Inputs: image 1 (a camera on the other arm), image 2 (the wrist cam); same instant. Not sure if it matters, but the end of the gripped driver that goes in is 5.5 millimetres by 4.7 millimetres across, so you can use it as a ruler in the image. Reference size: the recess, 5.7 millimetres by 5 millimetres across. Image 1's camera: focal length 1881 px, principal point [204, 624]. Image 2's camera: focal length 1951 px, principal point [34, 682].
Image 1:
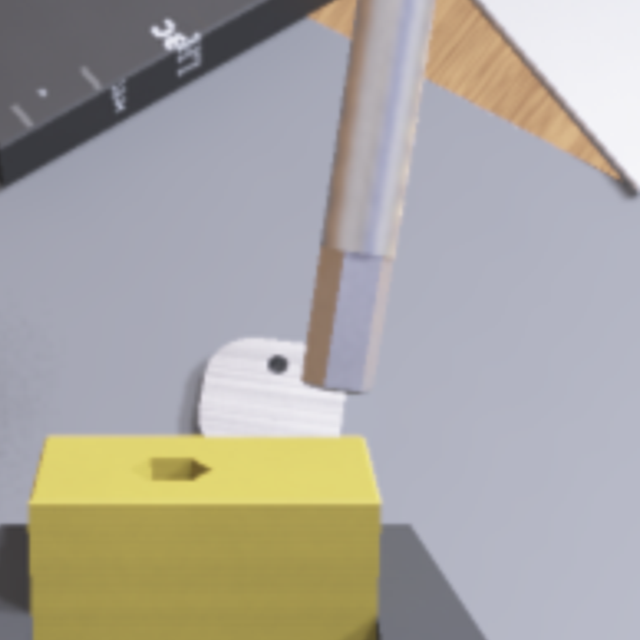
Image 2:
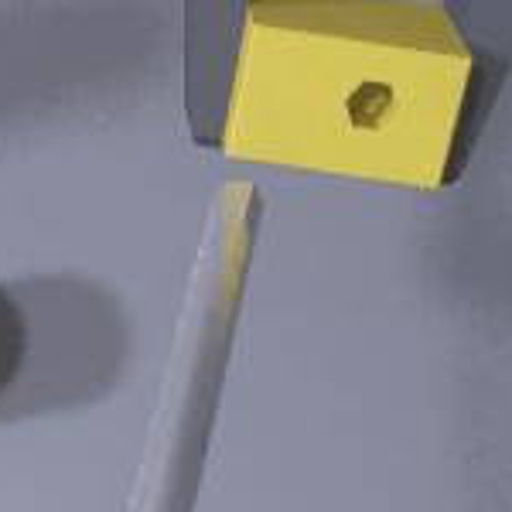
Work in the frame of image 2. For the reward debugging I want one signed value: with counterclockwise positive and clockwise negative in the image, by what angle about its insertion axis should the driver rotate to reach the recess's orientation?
-6°
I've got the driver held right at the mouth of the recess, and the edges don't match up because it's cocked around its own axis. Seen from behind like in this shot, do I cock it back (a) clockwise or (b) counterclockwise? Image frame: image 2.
a
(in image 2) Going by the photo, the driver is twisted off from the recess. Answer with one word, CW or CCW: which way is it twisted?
CCW
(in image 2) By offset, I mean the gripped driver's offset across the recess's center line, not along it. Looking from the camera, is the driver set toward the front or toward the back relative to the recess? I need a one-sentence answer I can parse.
It is set toward the back.
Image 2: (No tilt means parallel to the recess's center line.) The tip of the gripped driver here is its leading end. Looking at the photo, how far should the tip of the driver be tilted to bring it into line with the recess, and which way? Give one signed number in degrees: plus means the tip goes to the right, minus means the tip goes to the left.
-11°
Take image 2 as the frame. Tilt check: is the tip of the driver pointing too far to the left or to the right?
right
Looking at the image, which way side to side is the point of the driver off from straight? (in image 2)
Right
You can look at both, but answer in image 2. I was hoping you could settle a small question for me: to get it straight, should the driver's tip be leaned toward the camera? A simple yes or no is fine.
No
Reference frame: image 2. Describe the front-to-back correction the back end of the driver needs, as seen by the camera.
Leaning toward the camera
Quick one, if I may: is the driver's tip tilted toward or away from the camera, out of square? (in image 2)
Toward
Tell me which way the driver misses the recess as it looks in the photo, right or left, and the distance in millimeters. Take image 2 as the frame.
Left, 16 millimeters
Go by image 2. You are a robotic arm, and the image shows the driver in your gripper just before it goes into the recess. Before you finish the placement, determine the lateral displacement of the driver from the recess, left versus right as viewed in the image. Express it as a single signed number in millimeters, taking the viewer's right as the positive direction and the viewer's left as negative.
-16 mm
